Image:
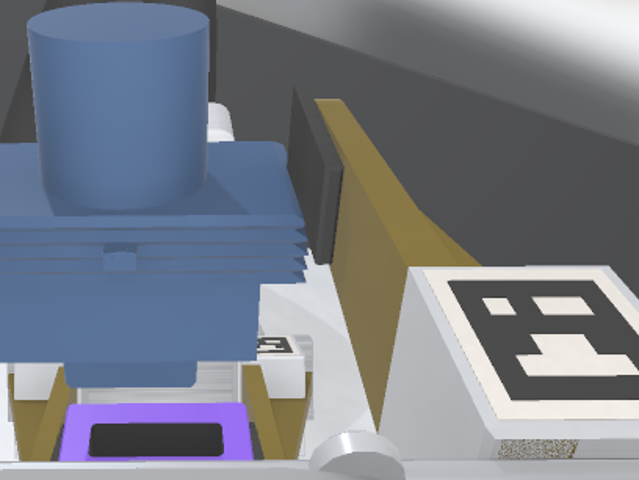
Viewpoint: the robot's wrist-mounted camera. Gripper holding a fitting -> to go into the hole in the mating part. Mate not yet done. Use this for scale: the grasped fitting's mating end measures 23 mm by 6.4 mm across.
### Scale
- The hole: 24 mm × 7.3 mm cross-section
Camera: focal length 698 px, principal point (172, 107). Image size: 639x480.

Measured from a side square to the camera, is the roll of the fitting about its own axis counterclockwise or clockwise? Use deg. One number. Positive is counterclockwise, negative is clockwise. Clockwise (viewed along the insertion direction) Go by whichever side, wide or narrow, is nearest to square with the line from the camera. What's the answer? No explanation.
-4.3
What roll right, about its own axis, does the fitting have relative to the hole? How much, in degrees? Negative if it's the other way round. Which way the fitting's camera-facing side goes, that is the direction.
-0.2
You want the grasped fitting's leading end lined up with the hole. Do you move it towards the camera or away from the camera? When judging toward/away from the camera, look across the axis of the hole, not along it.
towards
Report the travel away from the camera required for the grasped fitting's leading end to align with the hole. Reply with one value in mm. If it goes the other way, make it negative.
-4
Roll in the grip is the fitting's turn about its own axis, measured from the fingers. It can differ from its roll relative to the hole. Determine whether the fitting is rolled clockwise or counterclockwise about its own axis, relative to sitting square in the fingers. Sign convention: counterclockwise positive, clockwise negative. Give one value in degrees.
0.0
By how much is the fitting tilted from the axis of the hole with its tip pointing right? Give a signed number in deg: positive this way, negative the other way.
+0.2
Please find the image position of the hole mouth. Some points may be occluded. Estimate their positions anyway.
(156, 439)
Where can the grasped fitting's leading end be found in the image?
(131, 374)
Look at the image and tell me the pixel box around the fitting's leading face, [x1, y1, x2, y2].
[68, 362, 193, 388]
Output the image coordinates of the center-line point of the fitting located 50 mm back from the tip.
(122, 118)
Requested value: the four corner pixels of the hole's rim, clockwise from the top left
(91, 423), (221, 422), (224, 456), (87, 457)
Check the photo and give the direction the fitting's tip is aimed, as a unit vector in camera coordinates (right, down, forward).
[0.01, 0.92, 0.39]
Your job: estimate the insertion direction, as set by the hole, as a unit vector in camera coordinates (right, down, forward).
[0.00, 0.92, 0.39]
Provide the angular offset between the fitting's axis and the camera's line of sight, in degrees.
46.1°
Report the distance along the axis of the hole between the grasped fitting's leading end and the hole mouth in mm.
11 mm
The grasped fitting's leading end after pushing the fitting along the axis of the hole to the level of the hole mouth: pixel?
(133, 420)
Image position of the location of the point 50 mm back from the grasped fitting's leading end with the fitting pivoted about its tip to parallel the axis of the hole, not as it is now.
(123, 118)
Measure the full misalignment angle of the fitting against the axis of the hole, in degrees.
0.2°
